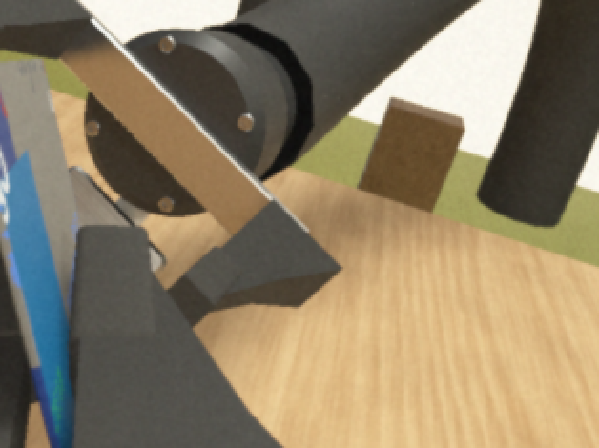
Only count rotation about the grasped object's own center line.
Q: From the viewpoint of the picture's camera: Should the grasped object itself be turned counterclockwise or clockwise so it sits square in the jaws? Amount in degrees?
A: Clockwise, 13°

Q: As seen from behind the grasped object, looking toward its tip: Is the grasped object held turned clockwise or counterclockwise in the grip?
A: Counterclockwise
